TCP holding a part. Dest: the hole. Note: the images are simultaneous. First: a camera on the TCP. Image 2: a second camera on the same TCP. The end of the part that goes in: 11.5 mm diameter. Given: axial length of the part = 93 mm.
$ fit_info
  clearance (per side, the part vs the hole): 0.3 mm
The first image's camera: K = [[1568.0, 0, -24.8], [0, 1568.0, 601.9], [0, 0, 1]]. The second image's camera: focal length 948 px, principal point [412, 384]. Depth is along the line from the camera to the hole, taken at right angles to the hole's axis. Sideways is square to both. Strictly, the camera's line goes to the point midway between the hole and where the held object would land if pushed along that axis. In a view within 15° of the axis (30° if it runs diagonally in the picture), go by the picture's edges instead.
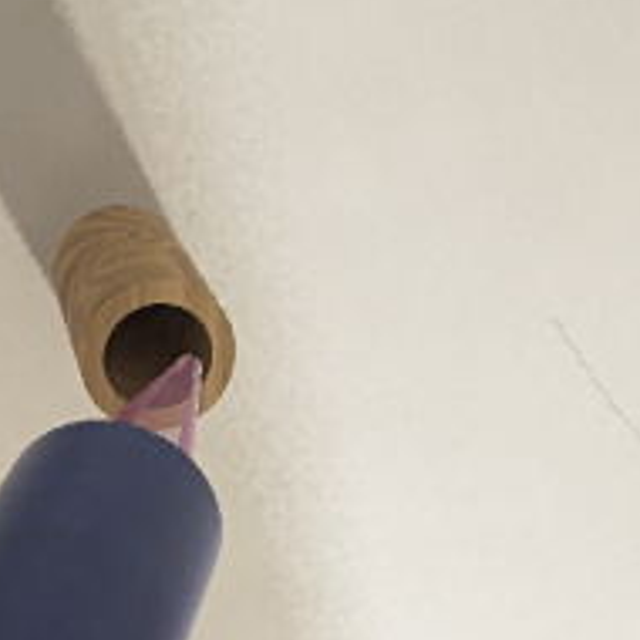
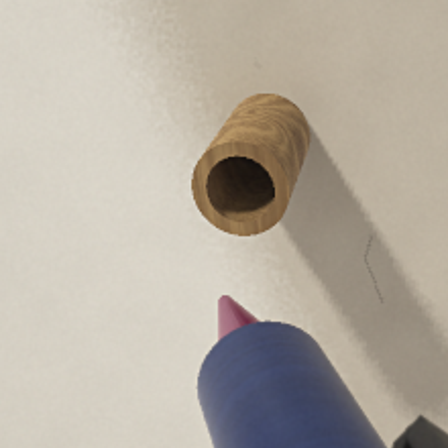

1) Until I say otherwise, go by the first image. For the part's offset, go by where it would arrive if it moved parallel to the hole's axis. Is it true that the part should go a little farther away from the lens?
Yes
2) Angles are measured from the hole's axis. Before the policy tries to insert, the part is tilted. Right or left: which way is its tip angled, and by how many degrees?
Right, 19.5 degrees
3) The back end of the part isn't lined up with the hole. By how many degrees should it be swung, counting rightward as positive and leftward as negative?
+19.5°
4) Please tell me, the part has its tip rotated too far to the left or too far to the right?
Too far to the right.
